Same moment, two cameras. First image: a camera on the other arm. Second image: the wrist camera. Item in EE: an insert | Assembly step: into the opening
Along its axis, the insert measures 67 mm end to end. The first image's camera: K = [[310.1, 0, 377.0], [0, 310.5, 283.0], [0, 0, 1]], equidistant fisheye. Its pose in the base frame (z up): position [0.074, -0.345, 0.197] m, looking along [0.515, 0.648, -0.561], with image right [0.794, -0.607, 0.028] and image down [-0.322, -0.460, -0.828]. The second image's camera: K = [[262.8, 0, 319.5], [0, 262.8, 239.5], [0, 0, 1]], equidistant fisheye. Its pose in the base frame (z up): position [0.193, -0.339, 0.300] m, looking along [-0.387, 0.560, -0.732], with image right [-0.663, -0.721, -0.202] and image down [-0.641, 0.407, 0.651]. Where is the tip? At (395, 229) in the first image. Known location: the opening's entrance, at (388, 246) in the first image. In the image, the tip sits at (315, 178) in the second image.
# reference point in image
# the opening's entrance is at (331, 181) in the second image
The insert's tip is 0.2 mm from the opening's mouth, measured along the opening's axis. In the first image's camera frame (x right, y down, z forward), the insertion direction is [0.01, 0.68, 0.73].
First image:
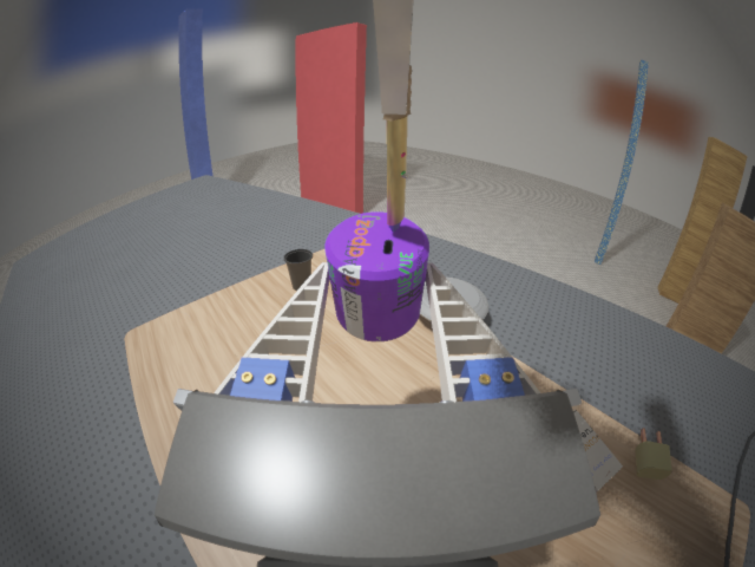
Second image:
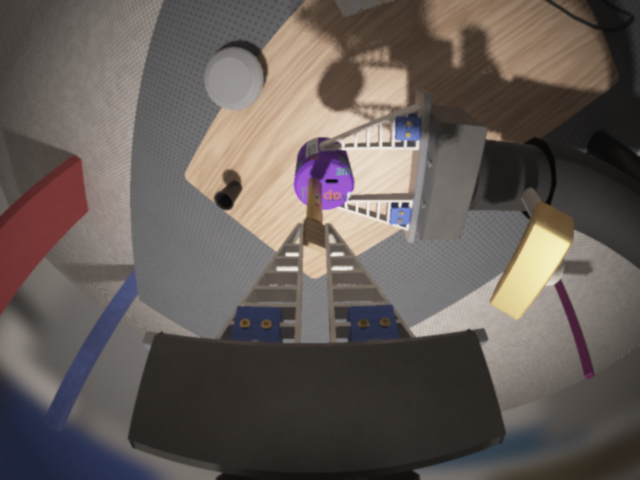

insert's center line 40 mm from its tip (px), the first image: (397, 139)
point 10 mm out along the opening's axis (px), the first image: (388, 226)
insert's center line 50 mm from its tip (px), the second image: (314, 225)
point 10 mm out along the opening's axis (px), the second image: (332, 188)
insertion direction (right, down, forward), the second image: [-0.02, -0.68, 0.74]
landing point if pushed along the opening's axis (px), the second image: (315, 178)
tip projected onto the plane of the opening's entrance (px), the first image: (395, 229)

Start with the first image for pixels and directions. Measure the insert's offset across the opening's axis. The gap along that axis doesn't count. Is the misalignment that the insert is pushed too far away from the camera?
Yes

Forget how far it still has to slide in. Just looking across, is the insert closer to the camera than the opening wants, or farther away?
farther away

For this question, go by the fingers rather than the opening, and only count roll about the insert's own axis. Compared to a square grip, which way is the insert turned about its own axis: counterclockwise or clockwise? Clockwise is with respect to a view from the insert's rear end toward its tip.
clockwise

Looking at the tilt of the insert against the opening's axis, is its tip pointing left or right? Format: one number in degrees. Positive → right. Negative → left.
1

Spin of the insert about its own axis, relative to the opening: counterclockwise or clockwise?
clockwise

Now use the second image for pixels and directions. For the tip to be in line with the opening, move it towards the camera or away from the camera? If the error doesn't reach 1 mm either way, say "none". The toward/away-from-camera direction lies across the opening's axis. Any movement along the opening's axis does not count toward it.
away

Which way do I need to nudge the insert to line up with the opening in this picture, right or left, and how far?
Right, 11.4 mm

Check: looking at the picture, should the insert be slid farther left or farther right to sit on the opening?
Farther right
